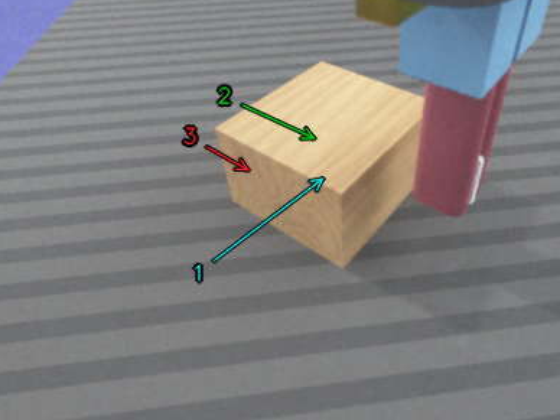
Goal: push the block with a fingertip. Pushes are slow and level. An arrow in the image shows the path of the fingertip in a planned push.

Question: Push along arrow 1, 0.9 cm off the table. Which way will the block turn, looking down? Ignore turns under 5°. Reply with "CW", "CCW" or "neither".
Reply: neither

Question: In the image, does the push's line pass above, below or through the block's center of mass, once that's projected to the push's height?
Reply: Through it

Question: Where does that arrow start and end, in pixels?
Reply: From (213, 260) to (322, 179)
